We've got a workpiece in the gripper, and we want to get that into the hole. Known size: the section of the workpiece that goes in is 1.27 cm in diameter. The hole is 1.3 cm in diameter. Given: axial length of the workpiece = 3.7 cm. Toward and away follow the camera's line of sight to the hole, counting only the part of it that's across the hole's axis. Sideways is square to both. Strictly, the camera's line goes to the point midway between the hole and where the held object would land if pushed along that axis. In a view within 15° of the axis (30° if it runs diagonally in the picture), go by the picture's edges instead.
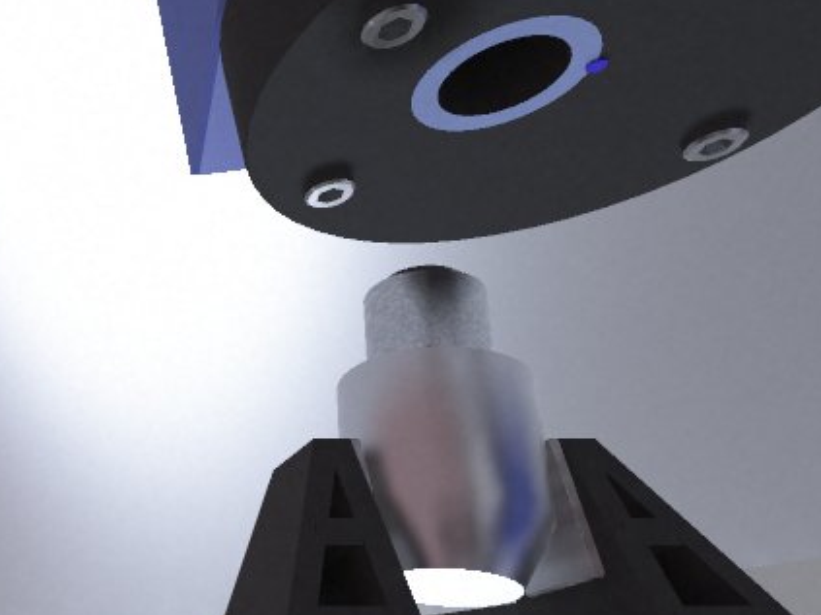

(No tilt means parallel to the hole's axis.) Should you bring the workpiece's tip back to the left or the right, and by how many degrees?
The left, 8°
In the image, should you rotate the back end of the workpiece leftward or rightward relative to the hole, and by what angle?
Rightward, 8°
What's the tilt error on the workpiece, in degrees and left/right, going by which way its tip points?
8° right
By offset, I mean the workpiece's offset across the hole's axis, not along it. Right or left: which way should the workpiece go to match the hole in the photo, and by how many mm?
Right, 14 mm
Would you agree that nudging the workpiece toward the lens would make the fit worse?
No
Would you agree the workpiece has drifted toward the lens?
No
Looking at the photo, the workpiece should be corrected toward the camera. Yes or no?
Yes
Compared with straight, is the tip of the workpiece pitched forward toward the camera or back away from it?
The tip is pitched back away from the camera.
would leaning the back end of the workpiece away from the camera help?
yes
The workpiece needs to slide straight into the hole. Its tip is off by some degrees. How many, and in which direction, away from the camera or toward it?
8 degrees, away from the camera.
